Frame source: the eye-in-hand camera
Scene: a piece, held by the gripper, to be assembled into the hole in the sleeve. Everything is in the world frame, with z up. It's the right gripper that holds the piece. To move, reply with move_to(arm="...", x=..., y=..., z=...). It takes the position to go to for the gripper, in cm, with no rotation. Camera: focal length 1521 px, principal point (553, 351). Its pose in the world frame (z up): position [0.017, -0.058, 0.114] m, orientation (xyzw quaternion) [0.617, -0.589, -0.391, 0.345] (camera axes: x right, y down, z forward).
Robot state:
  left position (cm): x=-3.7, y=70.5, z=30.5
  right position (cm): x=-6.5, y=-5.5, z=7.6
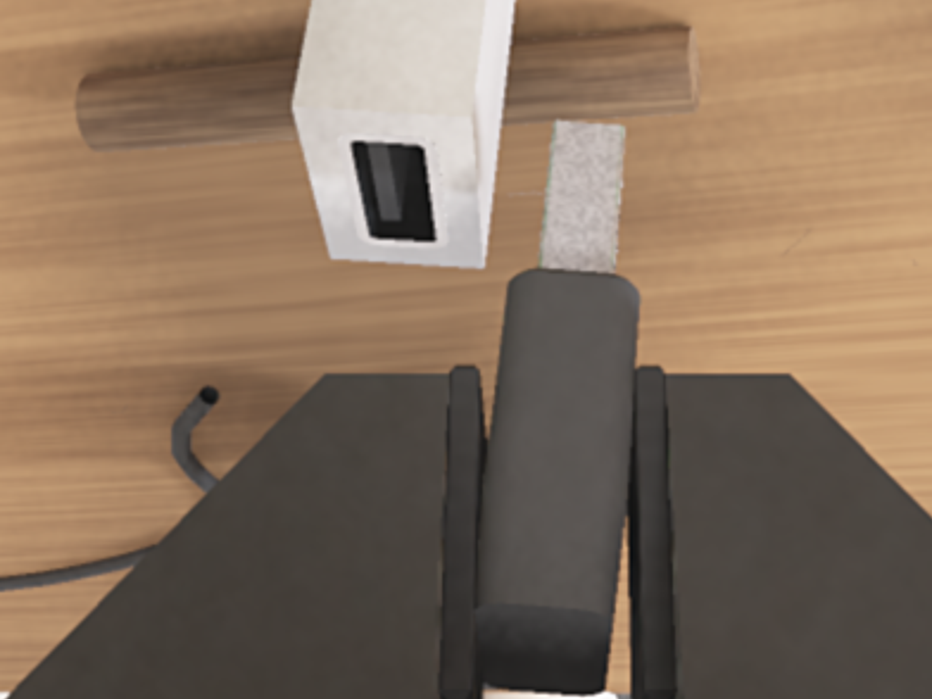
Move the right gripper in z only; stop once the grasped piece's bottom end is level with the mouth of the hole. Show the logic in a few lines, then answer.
Now at x=-6.5, y=-5.5, z=7.6
Move by x=0.0, y=0.0, z=-0.2
x: -6.5 + 0.0 = -6.5
y: -5.5 + 0.0 = -5.5
z: 7.6 - 0.2 = 7.4
=> move_to(arm="right", x=-6.5, y=-5.5, z=7.4)
